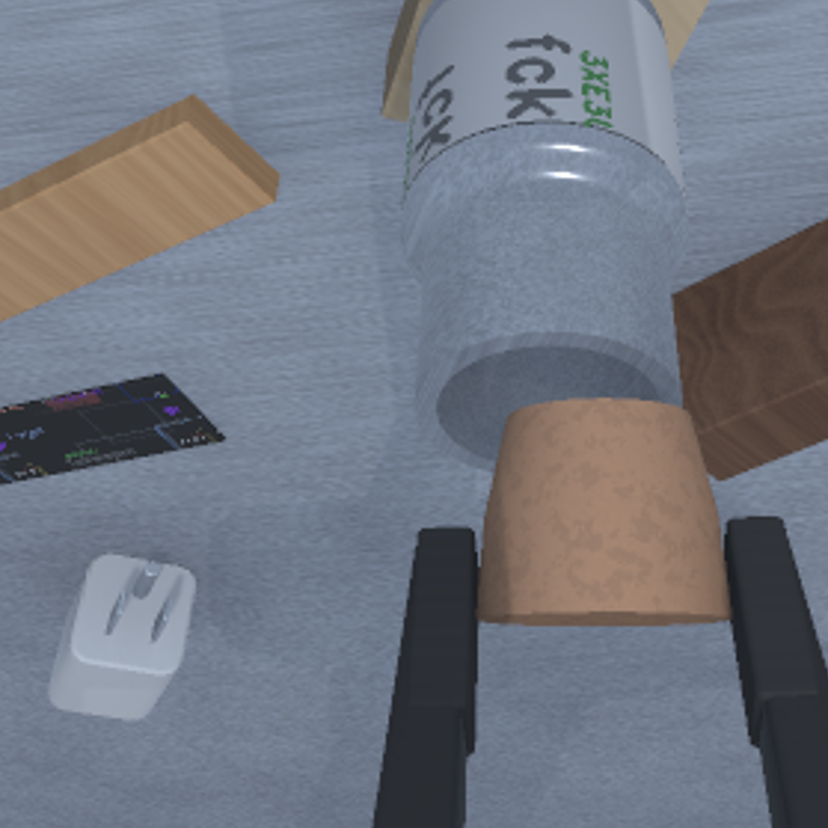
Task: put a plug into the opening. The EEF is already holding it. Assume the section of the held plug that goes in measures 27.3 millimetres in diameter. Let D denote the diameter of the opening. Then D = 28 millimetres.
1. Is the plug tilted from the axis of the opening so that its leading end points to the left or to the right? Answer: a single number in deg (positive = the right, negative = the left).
+1
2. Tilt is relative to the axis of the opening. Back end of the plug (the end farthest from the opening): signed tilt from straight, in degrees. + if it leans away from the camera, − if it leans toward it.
20°
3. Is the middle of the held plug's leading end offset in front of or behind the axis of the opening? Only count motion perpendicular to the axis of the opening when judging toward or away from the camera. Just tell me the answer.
in front
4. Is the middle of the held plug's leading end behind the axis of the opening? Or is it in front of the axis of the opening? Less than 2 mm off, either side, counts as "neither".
in front
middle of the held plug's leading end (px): [598, 418]
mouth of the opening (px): [548, 411]
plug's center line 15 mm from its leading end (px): [601, 547]
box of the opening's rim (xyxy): [437, 345, 660, 468]
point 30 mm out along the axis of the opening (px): [553, 646]
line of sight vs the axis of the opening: 57°
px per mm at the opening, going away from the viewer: 4.4
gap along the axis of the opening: 4.0 mm
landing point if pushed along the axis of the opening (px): [596, 390]
